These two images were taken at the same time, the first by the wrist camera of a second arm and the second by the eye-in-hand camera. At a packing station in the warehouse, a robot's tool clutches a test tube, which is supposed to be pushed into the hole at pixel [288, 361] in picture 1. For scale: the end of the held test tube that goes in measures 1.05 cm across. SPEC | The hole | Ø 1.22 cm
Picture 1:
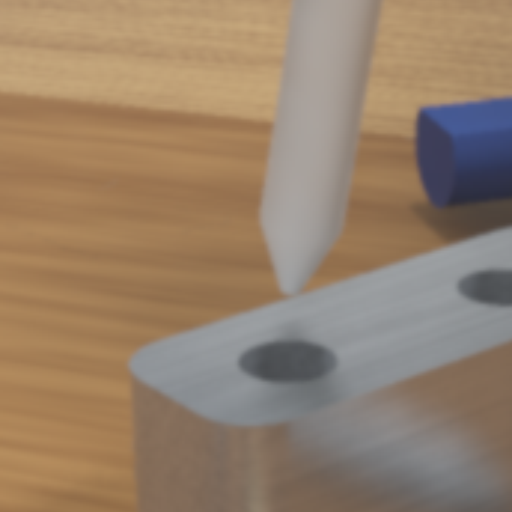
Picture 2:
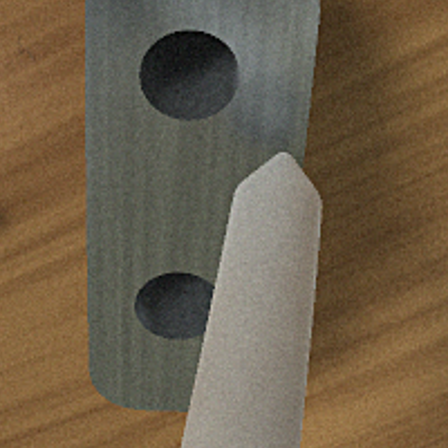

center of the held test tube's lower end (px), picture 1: [290, 289]
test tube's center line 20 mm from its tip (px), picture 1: [314, 144]
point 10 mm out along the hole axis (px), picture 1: [287, 284]
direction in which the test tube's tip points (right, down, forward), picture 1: [-0.12, 0.81, 0.57]
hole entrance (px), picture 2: [189, 76]
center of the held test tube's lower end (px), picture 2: [283, 161]
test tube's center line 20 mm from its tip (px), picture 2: [268, 264]
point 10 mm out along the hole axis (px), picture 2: [189, 115]
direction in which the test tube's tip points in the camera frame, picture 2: [0.16, -0.51, 0.84]
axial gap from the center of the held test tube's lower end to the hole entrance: 3 mm
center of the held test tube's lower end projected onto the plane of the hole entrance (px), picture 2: [281, 150]
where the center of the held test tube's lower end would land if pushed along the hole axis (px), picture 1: [290, 309]
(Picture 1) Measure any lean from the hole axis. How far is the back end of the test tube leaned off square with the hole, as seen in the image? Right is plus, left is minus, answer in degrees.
9°
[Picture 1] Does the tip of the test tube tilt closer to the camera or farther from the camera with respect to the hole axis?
farther
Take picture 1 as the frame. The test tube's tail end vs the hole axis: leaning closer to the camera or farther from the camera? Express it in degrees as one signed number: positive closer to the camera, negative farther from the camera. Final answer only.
5
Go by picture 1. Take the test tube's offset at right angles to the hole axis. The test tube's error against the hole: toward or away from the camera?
Away
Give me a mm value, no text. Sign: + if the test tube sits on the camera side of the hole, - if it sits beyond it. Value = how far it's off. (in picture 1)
-16
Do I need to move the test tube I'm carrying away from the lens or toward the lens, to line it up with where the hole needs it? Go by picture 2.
I need to move it toward the lens.
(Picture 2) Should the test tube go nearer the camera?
Yes
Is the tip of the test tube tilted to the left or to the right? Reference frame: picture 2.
The tip is tilted to the right.
